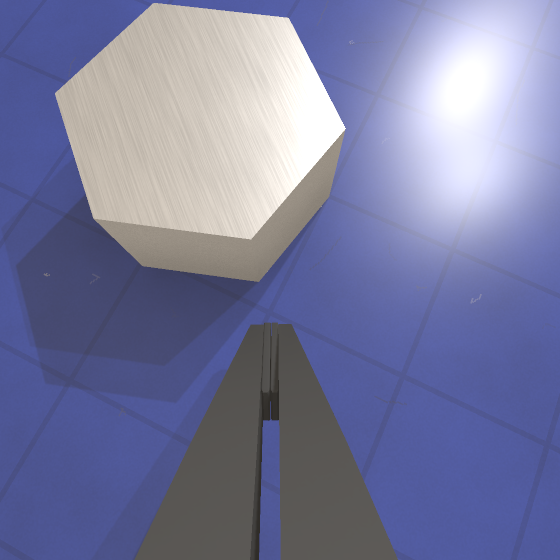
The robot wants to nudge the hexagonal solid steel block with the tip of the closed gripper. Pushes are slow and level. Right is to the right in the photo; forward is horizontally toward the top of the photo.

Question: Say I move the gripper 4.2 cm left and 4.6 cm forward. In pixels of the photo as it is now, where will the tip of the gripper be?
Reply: (153, 206)

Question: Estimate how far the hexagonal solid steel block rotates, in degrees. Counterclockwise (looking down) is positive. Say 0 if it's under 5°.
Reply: -21

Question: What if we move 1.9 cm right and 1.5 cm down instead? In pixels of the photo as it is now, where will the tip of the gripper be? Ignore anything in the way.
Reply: (323, 341)

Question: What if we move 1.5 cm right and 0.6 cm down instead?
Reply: (314, 338)

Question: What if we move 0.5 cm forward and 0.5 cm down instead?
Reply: (271, 321)
